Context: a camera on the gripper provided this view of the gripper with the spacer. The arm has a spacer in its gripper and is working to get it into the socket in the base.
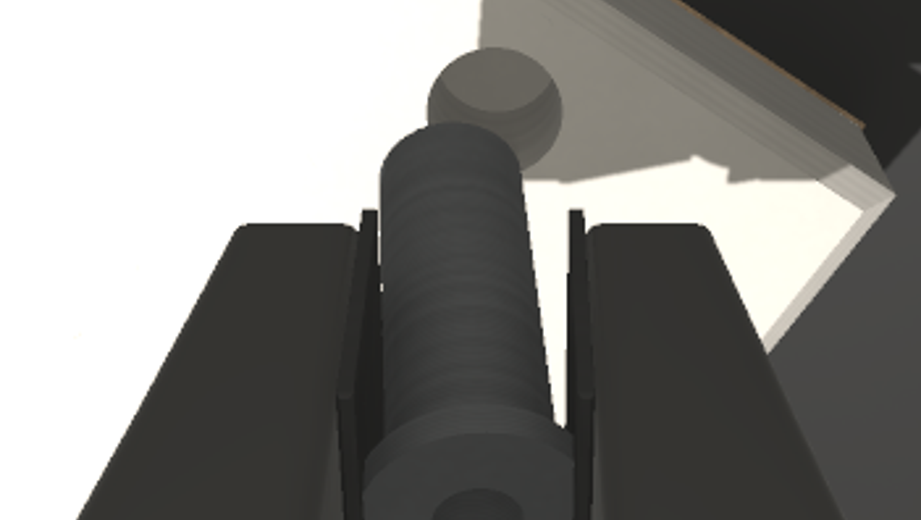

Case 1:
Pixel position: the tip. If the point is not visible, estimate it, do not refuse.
(450,181)

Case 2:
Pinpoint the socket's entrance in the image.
(494,112)

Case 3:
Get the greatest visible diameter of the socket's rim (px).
136 px

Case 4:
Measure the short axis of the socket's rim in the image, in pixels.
128 px

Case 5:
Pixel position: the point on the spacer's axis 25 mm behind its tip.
(473,466)

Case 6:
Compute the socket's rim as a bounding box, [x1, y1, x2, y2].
[426, 47, 562, 176]

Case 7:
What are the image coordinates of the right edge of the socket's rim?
(562,117)

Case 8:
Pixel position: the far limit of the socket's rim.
(490,176)

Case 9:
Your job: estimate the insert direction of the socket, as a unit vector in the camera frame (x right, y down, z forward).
[0.00, -0.35, 0.94]

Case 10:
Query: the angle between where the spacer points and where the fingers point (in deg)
7°

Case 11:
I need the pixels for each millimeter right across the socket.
14.6

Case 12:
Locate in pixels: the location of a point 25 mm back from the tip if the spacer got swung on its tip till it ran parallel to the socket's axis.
(432,363)

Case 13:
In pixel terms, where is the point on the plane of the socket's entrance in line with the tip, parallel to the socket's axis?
(455,126)

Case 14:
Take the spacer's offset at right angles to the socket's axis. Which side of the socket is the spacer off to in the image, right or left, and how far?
Left, 2.6 mm

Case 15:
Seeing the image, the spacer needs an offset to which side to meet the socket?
The right

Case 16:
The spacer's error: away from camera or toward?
Away from the camera.

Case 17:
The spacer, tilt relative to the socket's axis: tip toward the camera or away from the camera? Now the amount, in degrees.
toward, 15°

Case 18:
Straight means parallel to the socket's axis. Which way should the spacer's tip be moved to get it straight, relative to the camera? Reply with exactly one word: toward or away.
away

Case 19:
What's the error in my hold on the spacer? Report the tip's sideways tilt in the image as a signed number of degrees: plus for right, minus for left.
-6°
